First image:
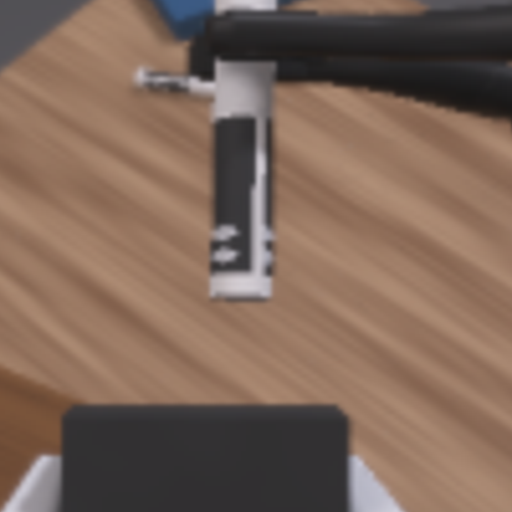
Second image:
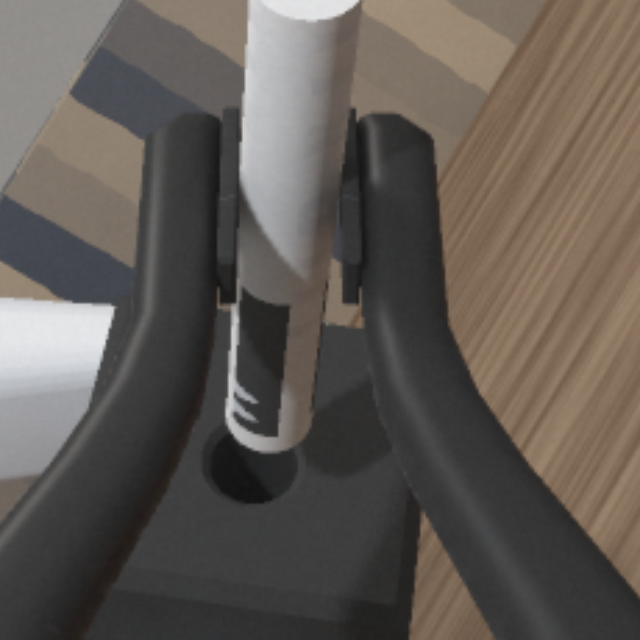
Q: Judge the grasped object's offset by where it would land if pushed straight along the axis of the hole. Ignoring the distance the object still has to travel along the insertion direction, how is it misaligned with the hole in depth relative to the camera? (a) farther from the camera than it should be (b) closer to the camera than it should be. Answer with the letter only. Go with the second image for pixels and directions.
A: b
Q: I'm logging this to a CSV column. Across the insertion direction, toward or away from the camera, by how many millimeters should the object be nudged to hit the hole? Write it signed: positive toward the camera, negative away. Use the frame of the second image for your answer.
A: -3.1
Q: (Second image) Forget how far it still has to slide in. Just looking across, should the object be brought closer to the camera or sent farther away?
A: farther away
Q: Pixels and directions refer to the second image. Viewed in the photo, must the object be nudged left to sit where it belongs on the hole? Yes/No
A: Yes
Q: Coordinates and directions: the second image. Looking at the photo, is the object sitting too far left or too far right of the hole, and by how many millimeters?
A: Too far right, 1.2 mm
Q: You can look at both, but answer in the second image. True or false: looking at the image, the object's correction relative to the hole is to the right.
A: False
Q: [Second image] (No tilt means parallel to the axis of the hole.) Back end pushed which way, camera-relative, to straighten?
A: Away from the camera.
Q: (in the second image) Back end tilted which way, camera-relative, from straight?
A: Toward the camera.
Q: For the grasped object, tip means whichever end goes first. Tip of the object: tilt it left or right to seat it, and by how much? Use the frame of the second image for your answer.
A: Right by 2°
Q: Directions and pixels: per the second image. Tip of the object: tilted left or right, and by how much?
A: Left by 2°
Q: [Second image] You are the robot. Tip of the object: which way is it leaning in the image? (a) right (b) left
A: b
